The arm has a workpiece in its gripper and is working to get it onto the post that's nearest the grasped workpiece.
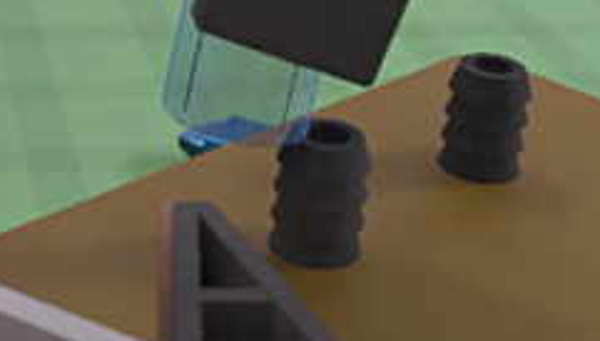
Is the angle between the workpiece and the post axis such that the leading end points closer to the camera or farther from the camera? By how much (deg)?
6 degrees closer
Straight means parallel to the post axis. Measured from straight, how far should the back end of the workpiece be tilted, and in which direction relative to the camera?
6°, toward the camera
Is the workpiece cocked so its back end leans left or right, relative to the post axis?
right
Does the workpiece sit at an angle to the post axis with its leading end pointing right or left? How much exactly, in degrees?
7 degrees left
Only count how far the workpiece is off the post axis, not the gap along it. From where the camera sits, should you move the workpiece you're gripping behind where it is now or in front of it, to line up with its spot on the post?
Behind
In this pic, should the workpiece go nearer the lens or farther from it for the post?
Farther
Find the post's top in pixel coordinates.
(327, 133)
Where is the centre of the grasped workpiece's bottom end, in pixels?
(233, 117)
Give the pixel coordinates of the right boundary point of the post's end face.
(364, 138)
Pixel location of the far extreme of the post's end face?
(327, 118)
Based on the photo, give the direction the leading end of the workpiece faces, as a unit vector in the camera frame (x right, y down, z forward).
[-0.21, 0.95, 0.23]
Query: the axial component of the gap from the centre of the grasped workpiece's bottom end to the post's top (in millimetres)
1.3
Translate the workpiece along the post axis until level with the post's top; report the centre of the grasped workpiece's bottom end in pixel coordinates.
(232, 129)
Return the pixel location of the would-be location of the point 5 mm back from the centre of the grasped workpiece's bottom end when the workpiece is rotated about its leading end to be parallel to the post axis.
(237, 72)
